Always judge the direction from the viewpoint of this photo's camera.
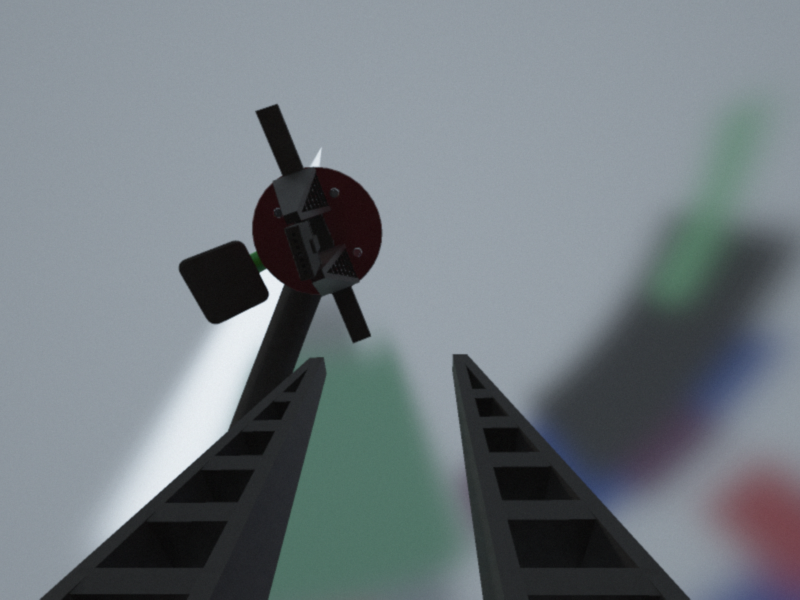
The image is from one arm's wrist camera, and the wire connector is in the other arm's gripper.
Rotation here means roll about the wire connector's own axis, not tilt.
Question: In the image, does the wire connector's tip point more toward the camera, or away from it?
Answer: Toward
